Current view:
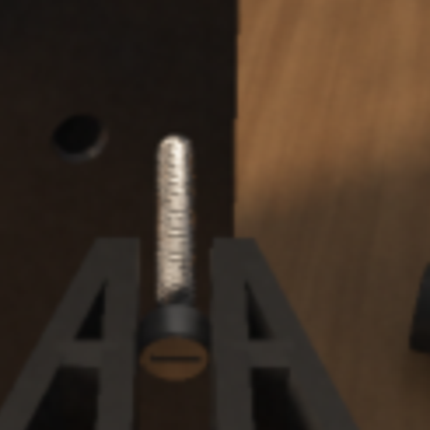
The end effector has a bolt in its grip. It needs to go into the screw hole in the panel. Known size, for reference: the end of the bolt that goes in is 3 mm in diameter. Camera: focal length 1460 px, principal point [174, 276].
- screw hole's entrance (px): [79, 138]
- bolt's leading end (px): [176, 148]
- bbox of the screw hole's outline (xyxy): [56, 118, 102, 157]
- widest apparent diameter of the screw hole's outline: 47 px
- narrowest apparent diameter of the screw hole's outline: 37 px
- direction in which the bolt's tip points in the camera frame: [0.00, -0.74, 0.67]
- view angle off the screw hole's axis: 38.3°
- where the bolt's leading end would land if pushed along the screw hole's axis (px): [154, 104]
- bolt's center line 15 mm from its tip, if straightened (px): [231, 256]
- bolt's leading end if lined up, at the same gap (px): [98, 183]
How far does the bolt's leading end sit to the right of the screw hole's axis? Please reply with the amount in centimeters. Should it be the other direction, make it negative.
+0.74
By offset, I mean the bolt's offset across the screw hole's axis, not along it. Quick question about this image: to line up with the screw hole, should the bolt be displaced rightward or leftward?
It should be displaced leftward.
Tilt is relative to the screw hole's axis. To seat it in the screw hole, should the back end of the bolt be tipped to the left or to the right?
right
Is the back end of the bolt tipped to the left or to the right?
left
